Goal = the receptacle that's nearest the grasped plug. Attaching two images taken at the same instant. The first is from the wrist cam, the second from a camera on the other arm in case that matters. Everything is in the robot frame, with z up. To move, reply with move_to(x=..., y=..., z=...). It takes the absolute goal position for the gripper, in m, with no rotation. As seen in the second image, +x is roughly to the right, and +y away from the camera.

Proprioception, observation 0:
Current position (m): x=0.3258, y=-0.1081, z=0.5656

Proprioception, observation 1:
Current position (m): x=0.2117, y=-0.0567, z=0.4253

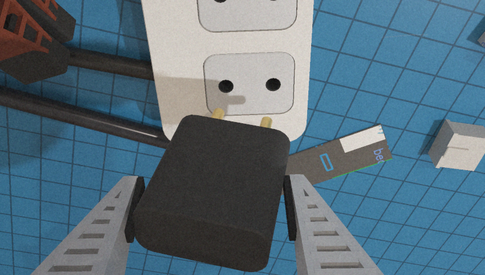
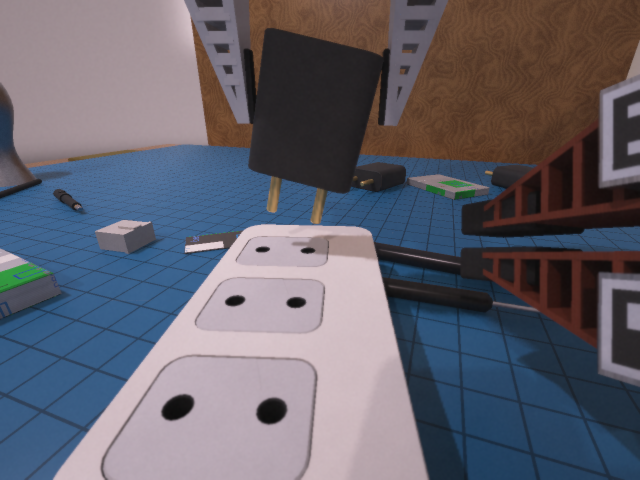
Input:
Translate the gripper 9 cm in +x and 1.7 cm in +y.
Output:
move_to(x=0.3017, y=-0.0397, z=0.4253)
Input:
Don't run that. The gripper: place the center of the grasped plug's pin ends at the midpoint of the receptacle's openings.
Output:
move_to(x=0.2083, y=-0.0625, z=0.4126)
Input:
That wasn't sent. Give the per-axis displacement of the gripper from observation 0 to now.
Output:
x=-0.1141, y=0.0514, z=-0.1403
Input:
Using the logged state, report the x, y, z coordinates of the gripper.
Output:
x=0.2117, y=-0.0567, z=0.4253
